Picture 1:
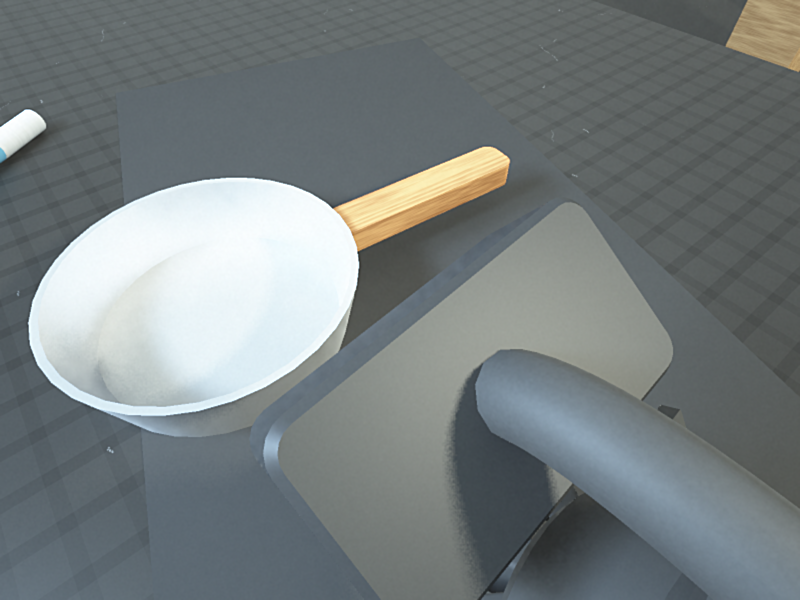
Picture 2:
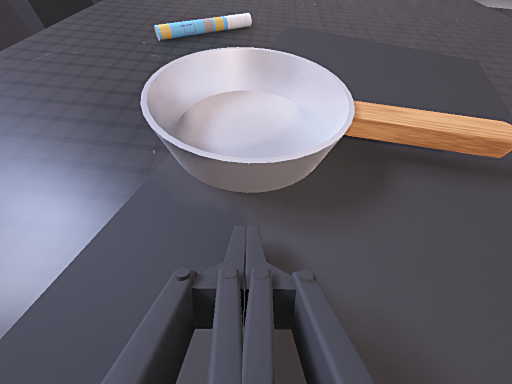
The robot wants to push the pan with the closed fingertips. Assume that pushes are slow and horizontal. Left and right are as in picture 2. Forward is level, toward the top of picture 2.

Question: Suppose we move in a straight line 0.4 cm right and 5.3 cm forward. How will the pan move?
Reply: It slides along with almost no turn.
